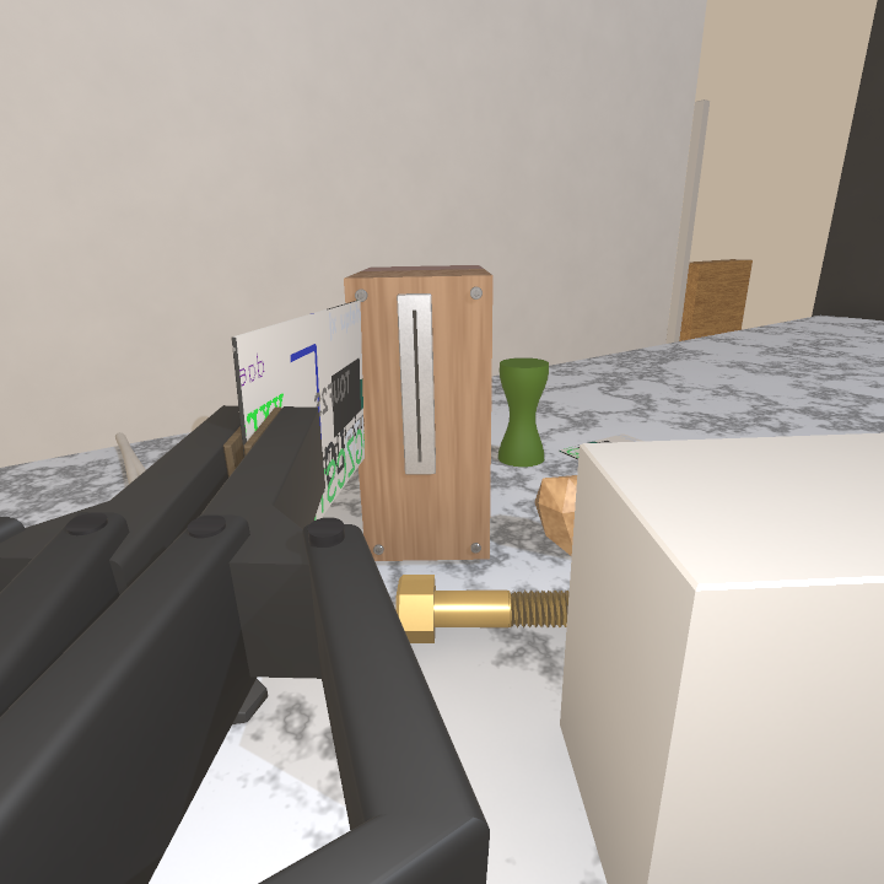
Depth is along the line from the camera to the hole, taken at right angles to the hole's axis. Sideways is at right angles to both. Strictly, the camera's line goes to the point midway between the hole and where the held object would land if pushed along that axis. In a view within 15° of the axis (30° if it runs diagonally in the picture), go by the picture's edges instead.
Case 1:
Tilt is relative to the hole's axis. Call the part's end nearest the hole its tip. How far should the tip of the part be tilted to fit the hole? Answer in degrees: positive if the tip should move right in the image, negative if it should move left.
-7°

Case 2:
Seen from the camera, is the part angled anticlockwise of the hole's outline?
No

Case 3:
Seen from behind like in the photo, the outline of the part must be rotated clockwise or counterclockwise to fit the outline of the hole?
counterclockwise

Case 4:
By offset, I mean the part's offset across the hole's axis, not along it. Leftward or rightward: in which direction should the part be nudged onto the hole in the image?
Rightward

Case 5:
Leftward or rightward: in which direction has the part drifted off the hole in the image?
Leftward
